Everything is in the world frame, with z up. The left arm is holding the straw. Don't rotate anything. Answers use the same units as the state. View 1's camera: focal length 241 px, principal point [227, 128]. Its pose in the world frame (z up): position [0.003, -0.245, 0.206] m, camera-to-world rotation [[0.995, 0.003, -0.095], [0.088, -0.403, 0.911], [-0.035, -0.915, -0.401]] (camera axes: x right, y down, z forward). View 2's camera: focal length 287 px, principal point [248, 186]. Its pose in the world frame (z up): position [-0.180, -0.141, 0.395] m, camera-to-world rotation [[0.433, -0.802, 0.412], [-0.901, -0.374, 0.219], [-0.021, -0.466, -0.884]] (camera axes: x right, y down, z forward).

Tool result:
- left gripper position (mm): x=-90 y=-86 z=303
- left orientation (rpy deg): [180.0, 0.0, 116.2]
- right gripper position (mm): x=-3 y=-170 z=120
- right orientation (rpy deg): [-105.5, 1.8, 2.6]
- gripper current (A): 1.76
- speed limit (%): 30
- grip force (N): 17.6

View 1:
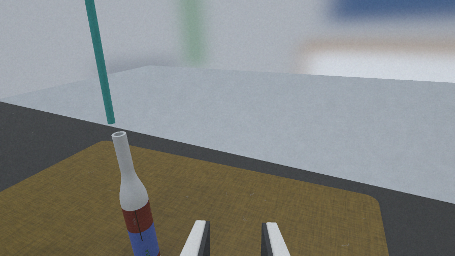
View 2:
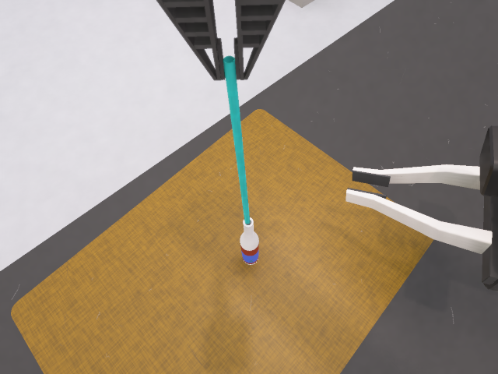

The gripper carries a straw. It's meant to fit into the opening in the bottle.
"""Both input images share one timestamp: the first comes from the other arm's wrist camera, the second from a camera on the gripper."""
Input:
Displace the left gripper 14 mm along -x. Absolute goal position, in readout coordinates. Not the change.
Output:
x=-104 y=-86 z=303
